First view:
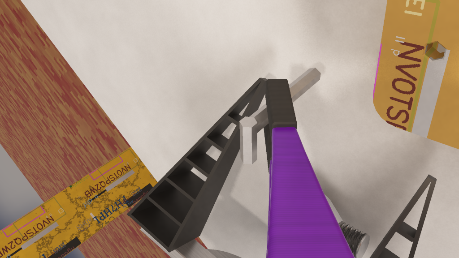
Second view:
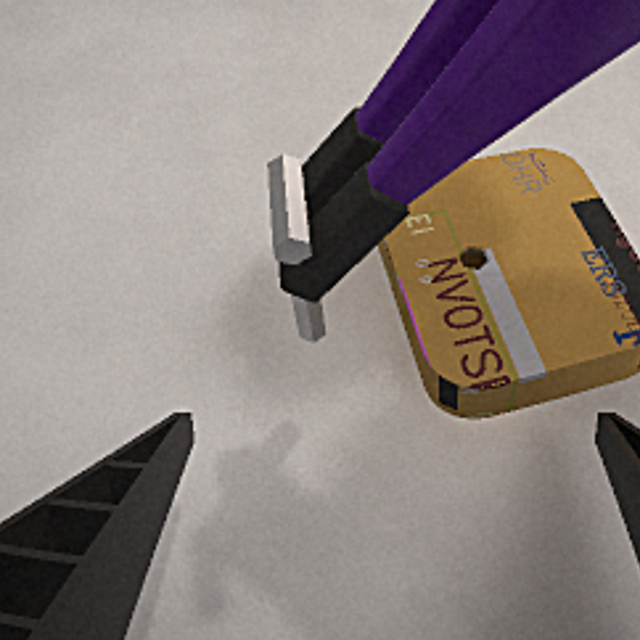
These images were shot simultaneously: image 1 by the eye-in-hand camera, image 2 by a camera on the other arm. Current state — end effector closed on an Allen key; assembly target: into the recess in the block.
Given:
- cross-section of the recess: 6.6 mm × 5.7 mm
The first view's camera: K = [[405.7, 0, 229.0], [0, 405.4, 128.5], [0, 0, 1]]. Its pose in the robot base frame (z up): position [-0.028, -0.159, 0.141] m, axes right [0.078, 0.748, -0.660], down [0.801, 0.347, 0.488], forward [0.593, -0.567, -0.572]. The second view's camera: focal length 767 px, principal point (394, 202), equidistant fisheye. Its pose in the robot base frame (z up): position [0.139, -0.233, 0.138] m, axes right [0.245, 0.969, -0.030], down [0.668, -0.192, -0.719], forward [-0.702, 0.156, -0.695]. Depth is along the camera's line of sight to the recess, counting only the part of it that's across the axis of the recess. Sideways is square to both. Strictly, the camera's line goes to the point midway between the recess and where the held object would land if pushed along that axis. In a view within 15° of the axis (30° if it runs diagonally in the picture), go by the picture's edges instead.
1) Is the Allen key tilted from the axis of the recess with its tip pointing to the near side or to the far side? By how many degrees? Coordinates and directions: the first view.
1.9° to the near side
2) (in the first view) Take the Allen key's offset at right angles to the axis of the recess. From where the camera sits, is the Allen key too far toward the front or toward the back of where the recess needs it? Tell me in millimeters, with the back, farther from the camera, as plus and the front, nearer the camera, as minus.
+35 mm
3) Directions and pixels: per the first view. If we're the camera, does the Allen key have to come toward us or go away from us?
toward us
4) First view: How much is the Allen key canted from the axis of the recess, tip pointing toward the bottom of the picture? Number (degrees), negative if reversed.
-1.5
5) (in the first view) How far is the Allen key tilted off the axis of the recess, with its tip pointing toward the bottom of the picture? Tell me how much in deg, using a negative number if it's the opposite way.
-1.5
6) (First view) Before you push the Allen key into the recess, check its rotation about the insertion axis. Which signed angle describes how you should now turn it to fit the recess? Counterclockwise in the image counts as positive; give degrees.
+5.1°
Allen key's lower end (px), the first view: (315, 73)
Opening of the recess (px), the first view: (434, 51)
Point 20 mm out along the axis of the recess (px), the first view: (408, 78)
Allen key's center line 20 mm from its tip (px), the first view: (284, 98)
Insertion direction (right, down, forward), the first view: [0.66, -0.49, 0.57]
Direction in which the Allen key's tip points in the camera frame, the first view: [0.66, -0.52, 0.55]
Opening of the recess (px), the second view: (473, 257)
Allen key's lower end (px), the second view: (312, 331)
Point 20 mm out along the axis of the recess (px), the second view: (478, 191)
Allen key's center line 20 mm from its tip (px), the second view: (300, 266)
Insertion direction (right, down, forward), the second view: [0.03, 0.72, 0.69]
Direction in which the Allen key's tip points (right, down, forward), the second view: [0.02, 0.69, 0.72]
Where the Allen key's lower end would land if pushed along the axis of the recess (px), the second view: (316, 353)
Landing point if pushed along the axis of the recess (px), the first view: (325, 65)
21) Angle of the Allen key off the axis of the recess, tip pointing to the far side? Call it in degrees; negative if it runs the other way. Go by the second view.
2.3
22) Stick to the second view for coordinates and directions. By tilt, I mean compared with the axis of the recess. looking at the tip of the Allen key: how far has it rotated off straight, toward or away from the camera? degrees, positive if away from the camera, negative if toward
+2.3°
